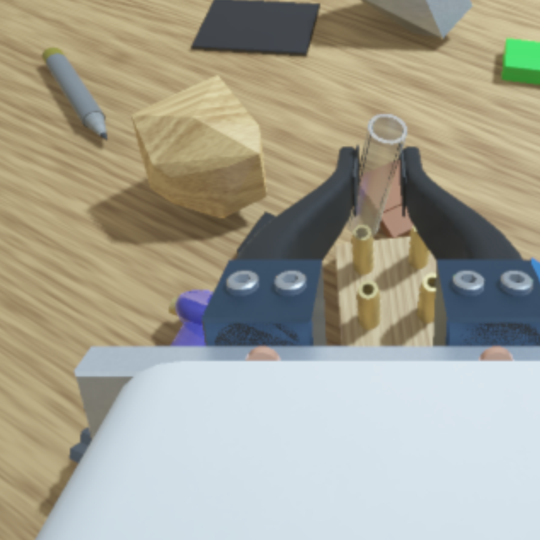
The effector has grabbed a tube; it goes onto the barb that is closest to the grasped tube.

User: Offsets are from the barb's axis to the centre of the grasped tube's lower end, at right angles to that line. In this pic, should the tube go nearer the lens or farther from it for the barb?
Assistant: Farther

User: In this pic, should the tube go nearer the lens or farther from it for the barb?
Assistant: Farther

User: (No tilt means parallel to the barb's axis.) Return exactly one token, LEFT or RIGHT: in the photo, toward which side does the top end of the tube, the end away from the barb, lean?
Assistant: RIGHT

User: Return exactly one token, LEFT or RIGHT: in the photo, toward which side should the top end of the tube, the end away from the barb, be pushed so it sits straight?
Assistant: LEFT
